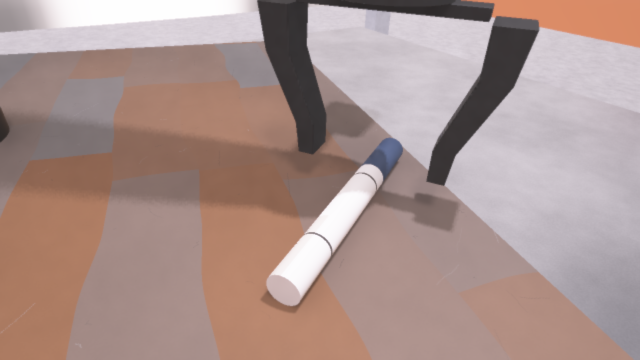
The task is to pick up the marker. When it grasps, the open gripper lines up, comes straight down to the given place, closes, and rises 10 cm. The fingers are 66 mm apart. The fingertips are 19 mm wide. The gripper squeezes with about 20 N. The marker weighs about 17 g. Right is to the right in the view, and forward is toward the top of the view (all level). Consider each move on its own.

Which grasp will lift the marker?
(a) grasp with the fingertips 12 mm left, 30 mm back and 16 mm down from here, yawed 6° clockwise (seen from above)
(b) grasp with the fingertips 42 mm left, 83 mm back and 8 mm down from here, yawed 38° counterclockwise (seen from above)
(a)

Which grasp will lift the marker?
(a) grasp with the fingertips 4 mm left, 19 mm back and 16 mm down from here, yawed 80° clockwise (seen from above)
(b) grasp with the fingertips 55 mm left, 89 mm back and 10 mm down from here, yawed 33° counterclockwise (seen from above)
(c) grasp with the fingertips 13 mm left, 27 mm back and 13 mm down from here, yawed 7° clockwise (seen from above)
(c)

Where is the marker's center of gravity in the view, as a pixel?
(350, 201)

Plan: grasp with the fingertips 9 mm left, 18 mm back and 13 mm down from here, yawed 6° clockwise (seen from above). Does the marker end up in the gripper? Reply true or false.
true

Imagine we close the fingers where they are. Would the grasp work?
No

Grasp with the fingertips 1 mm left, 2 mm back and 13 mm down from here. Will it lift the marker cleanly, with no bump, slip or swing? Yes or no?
Yes
